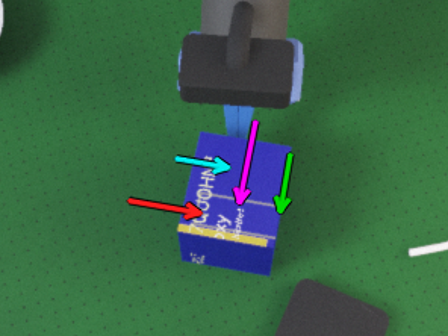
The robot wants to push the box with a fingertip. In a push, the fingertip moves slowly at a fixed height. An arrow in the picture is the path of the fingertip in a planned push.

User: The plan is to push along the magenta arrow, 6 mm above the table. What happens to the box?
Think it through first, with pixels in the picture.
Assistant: The push goes from (255, 122) to (239, 202).
In the picture, it goes mostly down.
The center of mass is at (235, 204). Projected to the push's height, it's at (235, 217).
The push's line passes through the center of mass.
Pushing down, through the center of mass, slides it with almost no turn.
Answer: It slides along with almost no turn.
